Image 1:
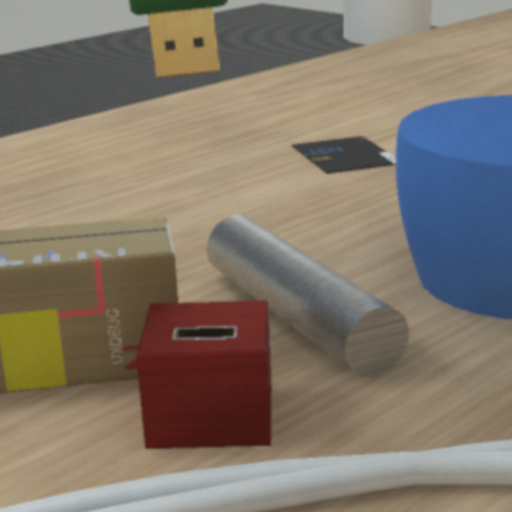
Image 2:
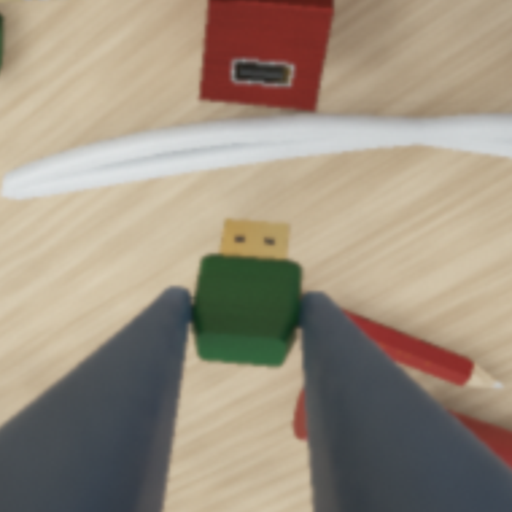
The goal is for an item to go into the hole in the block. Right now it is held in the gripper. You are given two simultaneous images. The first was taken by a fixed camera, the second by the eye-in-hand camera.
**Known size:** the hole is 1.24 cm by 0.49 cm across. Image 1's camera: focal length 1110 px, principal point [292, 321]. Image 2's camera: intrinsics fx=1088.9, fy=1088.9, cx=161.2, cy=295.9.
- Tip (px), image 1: [188, 71]
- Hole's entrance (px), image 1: [204, 333]
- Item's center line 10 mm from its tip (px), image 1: [181, 18]
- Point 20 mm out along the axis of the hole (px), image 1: [199, 244]
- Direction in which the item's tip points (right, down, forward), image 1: [0.09, 0.90, 0.43]
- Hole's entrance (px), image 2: [262, 72]
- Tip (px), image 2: [256, 229]
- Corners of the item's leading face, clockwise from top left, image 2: [224, 217], [290, 222], [289, 241], [224, 236]
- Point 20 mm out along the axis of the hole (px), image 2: [260, 125]
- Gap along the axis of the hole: 54.7 mm
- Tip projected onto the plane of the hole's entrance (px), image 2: [262, 69]
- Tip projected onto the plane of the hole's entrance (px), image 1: [205, 331]
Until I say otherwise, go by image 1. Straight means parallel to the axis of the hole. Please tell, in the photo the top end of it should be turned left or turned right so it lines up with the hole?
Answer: right
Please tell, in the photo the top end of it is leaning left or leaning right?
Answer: left
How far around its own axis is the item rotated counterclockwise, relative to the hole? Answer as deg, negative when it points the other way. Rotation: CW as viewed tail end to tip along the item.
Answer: 5
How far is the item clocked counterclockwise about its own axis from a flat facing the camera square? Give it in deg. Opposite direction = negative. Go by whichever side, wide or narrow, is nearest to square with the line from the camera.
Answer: -1
